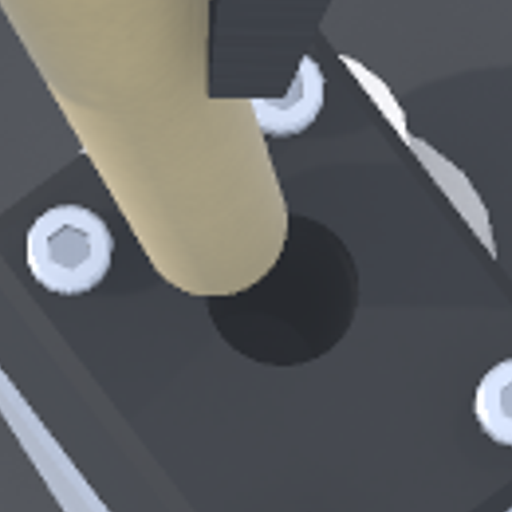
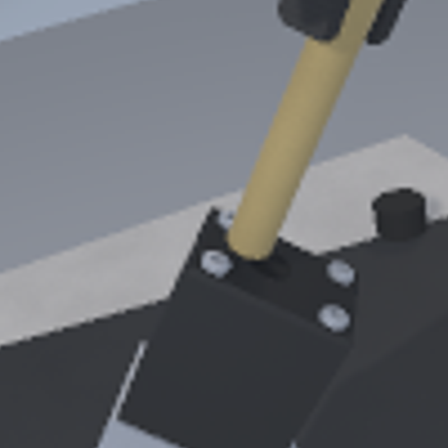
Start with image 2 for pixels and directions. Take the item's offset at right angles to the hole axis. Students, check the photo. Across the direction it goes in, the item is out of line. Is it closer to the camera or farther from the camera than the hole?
Closer
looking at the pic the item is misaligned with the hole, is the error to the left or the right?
to the left
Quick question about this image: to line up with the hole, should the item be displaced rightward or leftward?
It should be displaced rightward.
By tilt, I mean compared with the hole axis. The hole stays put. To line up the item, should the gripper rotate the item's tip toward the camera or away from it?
Rotate the tip 7° toward the camera.
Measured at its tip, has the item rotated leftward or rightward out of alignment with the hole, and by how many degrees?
Rightward, 4°
